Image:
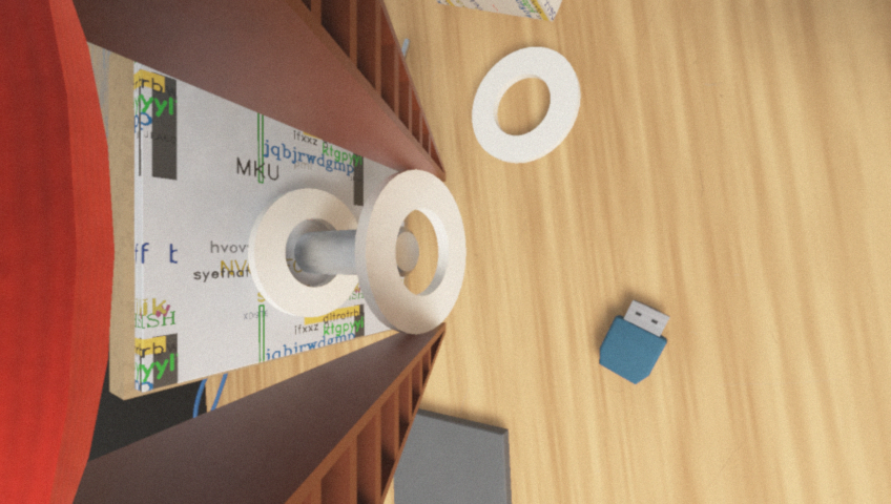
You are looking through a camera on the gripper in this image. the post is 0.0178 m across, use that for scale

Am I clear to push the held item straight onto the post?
Yes. It's lined up and straight, so guide it straight on.

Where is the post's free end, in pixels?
[407, 251]

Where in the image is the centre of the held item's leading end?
[414, 251]

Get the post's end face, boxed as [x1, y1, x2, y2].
[394, 231, 419, 271]

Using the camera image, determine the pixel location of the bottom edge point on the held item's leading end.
[414, 331]

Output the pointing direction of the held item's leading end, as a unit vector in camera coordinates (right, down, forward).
[-0.83, 0.00, 0.55]

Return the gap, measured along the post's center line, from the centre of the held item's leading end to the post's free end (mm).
4.3 mm

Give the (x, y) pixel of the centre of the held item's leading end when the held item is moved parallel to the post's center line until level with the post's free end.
[404, 252]
